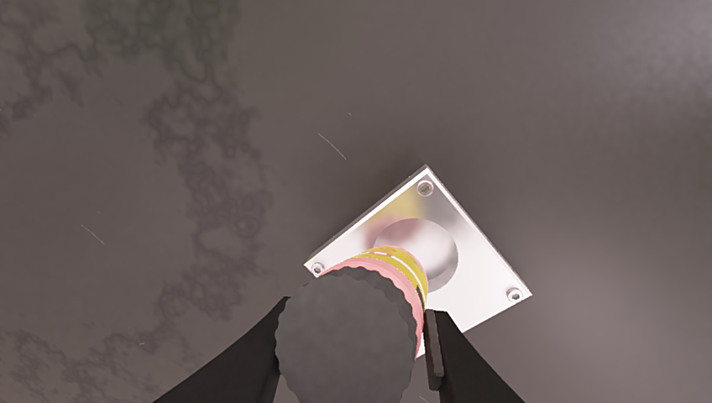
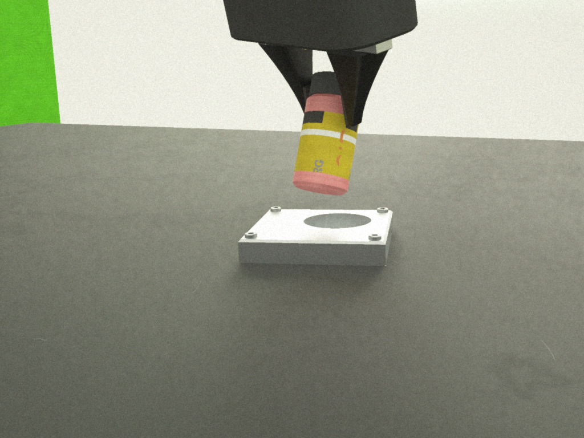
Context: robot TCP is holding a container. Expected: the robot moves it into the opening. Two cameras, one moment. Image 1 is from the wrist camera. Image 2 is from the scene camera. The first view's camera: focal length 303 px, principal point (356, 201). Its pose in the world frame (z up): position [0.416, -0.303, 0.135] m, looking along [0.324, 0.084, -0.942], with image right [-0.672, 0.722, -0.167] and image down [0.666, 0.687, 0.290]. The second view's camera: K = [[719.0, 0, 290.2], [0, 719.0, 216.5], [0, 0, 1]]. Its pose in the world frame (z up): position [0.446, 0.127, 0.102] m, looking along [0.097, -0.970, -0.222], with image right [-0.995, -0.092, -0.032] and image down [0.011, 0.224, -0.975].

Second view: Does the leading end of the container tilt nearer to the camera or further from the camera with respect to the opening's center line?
Nearer
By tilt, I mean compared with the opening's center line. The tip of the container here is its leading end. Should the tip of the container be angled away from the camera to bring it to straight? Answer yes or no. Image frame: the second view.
yes
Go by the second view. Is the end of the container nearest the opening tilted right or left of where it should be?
left
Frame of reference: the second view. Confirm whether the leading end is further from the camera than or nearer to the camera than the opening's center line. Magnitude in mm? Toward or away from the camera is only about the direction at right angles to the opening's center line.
Further, 5.3 mm
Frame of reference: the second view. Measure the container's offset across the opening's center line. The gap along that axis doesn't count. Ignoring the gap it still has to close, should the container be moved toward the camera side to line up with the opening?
Yes
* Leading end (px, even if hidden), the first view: (388, 283)
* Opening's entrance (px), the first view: (414, 258)
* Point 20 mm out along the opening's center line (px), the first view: (415, 282)
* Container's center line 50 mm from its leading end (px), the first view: (356, 326)
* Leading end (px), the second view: (319, 190)
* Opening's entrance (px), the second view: (337, 220)
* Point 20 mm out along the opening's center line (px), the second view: (336, 184)
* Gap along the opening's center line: 15.9 mm
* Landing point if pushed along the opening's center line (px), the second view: (320, 218)
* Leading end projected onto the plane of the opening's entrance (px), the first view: (391, 263)
